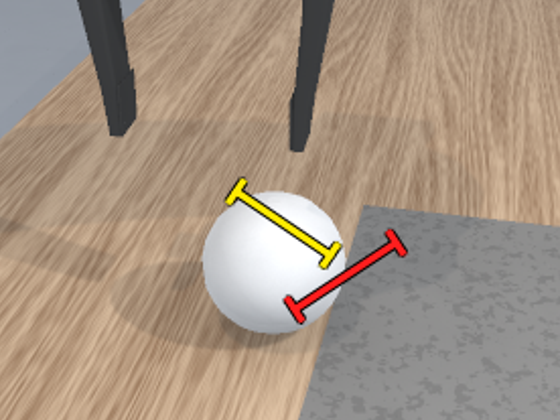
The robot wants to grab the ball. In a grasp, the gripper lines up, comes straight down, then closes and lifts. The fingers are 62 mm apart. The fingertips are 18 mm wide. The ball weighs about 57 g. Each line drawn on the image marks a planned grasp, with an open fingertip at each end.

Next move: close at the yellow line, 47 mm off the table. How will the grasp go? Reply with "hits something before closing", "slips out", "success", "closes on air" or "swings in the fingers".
slips out
